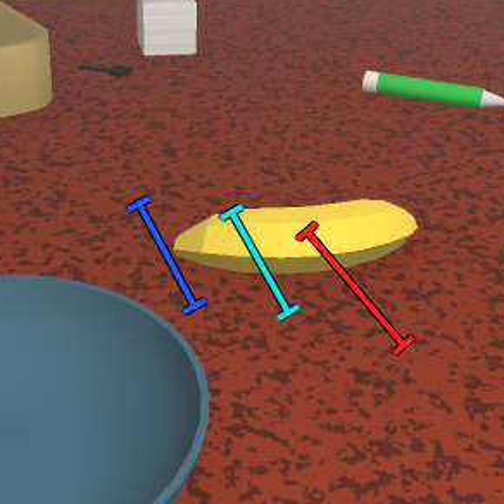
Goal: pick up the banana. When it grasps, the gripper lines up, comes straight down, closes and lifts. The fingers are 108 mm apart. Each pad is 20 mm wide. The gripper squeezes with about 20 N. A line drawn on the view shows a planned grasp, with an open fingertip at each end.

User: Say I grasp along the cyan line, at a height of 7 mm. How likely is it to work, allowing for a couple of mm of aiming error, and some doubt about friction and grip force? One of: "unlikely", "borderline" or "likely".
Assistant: likely
